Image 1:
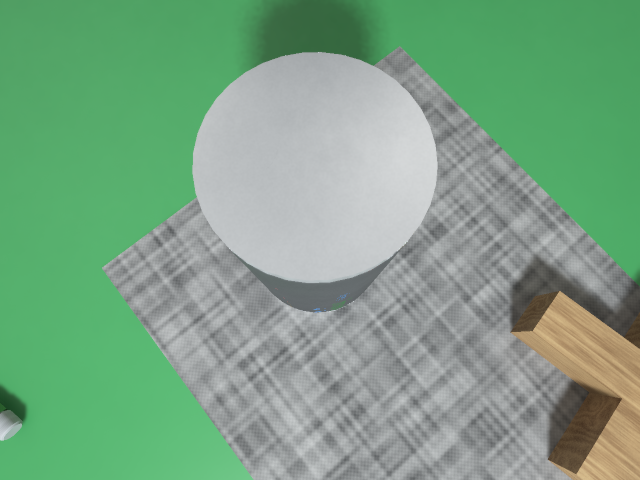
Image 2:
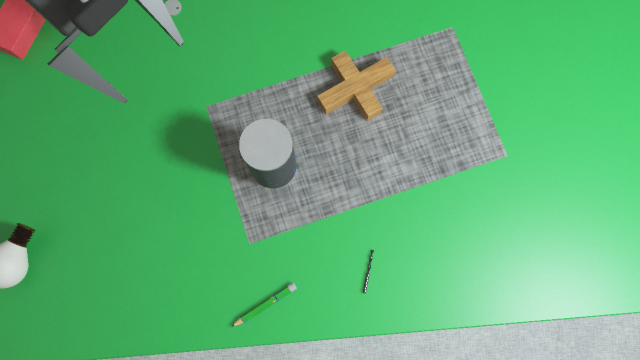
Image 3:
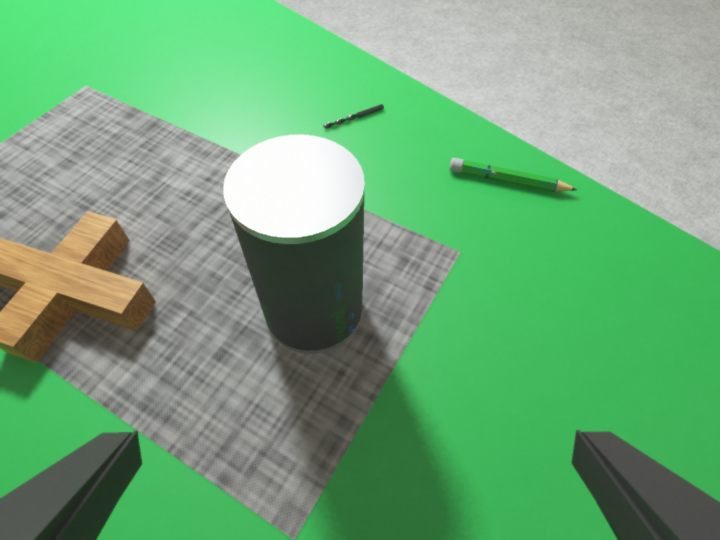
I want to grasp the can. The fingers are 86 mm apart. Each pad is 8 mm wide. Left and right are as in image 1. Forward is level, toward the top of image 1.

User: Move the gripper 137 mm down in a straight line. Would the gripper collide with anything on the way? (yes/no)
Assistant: no
